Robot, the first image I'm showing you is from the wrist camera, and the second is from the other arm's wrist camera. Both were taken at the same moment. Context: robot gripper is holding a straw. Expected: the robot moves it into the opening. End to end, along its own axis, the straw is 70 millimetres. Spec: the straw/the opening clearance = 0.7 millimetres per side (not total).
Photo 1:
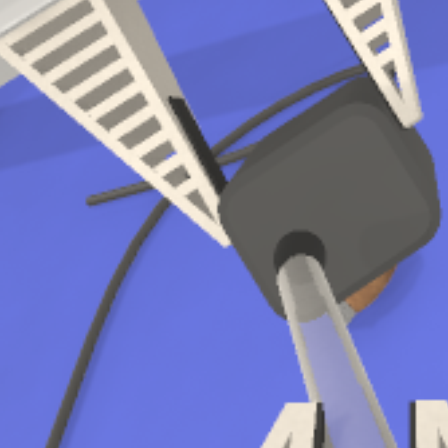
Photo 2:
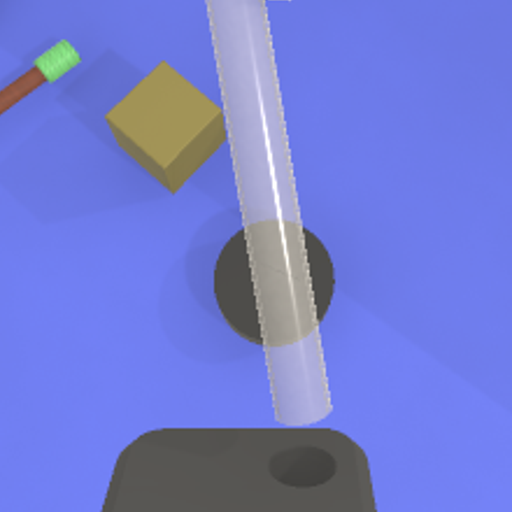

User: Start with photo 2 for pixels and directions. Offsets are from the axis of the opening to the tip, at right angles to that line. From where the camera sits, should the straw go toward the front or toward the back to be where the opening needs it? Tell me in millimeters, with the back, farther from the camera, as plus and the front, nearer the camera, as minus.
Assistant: -1.3 mm
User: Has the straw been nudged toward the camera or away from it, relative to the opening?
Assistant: Away from it
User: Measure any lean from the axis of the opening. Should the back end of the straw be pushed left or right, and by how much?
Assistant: Right, 10°
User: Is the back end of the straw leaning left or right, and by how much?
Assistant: Left, 10°
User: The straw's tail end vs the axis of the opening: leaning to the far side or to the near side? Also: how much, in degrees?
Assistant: 6° to the far side
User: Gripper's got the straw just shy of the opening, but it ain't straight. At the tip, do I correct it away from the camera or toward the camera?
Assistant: Away
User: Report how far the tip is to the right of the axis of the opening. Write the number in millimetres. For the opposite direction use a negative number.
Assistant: 0.0
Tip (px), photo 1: [300, 278]
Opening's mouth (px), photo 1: [300, 257]
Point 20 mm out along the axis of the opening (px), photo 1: [283, 307]
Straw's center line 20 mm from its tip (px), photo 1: [319, 333]
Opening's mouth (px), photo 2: [302, 465]
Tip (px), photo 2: [303, 412]
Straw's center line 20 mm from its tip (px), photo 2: [273, 229]
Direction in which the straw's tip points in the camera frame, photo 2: [0.16, 0.99, 0.05]
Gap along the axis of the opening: 5.4 mm
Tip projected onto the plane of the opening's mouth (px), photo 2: [302, 458]
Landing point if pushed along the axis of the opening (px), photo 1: [304, 265]
